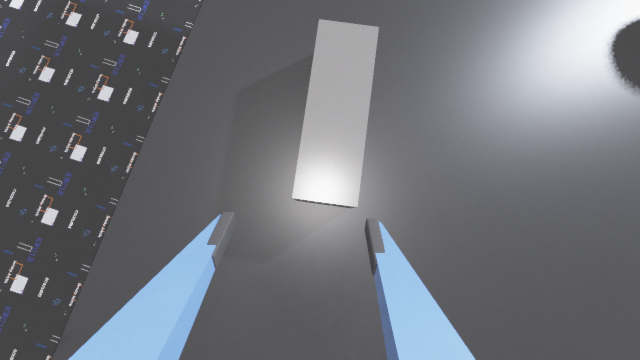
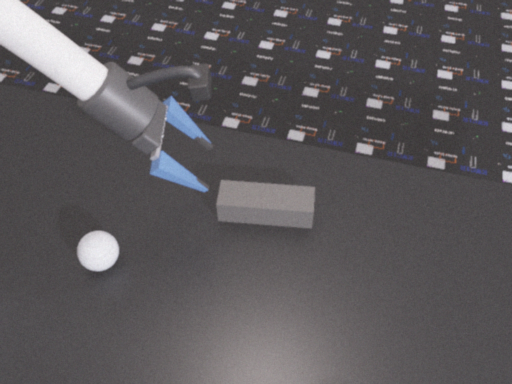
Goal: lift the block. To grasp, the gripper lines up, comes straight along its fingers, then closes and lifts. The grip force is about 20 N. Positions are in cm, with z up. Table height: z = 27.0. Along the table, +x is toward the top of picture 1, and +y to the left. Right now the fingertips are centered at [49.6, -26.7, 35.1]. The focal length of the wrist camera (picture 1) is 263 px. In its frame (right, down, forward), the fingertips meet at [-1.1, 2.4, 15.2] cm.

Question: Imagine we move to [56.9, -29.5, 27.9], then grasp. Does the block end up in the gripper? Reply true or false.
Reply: true

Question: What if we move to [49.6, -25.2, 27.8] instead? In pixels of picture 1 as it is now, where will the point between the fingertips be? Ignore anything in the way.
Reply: [288, 218]

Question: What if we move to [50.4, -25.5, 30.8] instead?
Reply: [287, 207]

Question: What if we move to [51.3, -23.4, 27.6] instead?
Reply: [268, 198]

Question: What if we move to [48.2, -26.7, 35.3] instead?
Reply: [299, 246]

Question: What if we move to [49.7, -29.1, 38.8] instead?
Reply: [347, 220]

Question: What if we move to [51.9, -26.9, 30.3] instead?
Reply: [307, 188]

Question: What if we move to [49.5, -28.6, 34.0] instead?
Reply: [332, 221]

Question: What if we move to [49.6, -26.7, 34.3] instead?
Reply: [301, 220]
